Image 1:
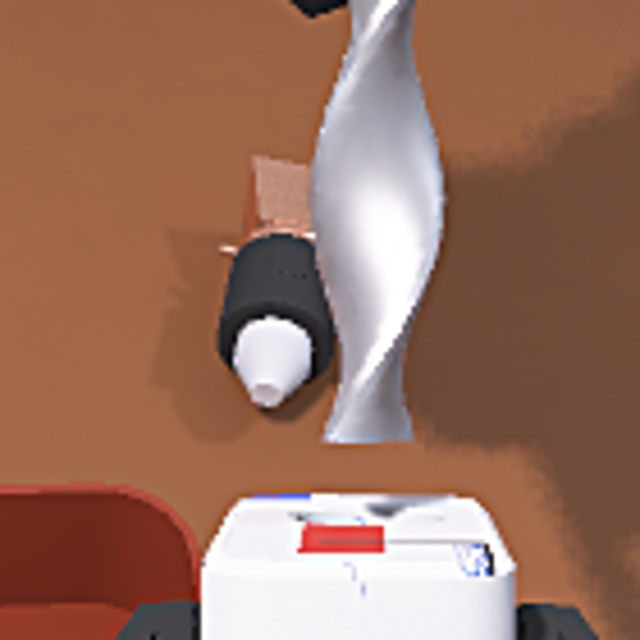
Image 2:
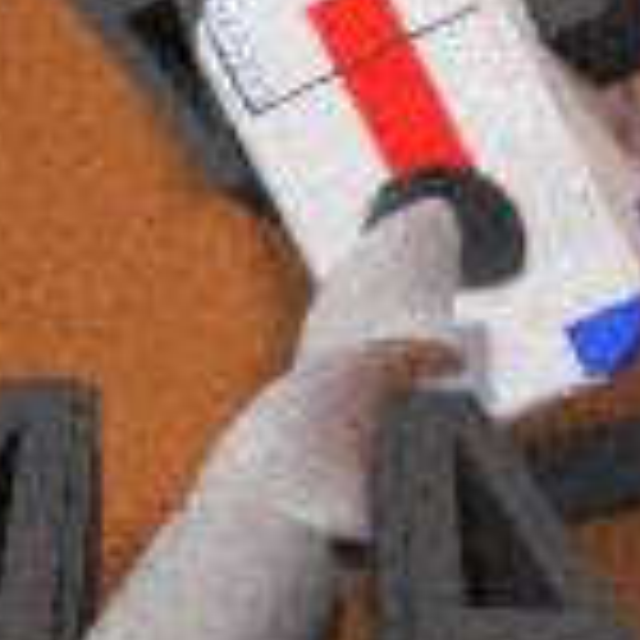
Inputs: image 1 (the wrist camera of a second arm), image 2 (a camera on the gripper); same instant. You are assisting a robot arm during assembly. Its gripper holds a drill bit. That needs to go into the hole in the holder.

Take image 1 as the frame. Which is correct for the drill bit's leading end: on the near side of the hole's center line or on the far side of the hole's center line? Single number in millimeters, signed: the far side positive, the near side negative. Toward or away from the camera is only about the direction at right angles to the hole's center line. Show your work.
Image 1: leading end at (369, 440), hole at (368, 514)
Image 2: leading end at (425, 270), hole at (444, 247)
Let g be the gap along the axis, d the offset away from image 1's camera, and s the offset to the right in image 1
s ≈ 0.1 mm
In image 1 it looks 6.3 mm out along the axis: 0.99 g + 0.14 d = 6.3
In image 2 it looks -0.2 mm across the axis (right is positive): 0.85 d - 0.53 s = -0.2
Solving: g = 6.4 mm, d = -0.2 mm
=> -0.2
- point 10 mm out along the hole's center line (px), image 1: (368, 396)
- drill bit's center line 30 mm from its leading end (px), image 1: (380, 83)
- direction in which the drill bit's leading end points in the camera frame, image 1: [-0.03, 1.00, 0.01]
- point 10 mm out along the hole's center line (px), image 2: (418, 287)
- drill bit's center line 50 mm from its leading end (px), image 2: (249, 581)
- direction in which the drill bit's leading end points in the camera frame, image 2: [0.26, -0.27, 0.93]
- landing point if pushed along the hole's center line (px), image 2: (441, 245)
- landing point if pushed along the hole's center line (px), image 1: (369, 515)

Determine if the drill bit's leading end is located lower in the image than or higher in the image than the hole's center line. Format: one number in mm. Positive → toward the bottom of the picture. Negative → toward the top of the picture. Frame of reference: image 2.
-0.2
